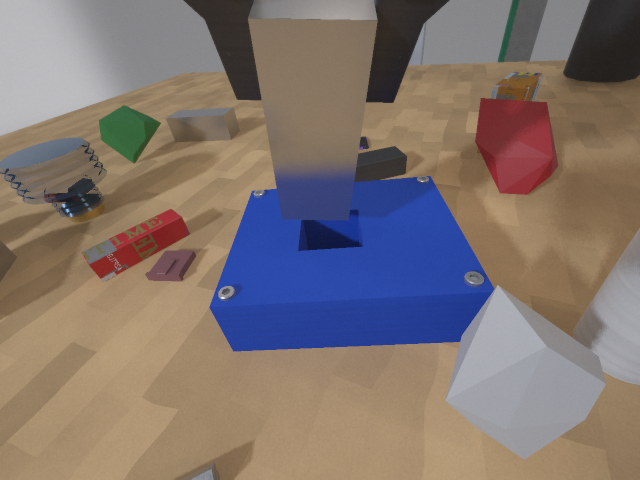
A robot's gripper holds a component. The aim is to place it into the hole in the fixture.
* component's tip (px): [316, 194]
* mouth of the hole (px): [330, 228]
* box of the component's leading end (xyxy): [281, 171, 348, 220]
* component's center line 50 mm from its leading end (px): [315, 77]
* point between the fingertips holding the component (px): [315, 89]
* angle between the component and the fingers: 8 degrees
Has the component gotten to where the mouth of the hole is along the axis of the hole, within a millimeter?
no
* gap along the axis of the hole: 18 mm
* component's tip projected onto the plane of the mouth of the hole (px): [320, 228]
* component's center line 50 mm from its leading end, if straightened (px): [298, 60]
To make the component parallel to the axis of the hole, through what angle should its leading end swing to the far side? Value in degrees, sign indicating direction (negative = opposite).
-18
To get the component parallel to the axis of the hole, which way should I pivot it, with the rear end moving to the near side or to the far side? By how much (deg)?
far side, 18 degrees
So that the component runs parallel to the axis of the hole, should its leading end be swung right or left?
right
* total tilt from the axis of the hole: 19 degrees
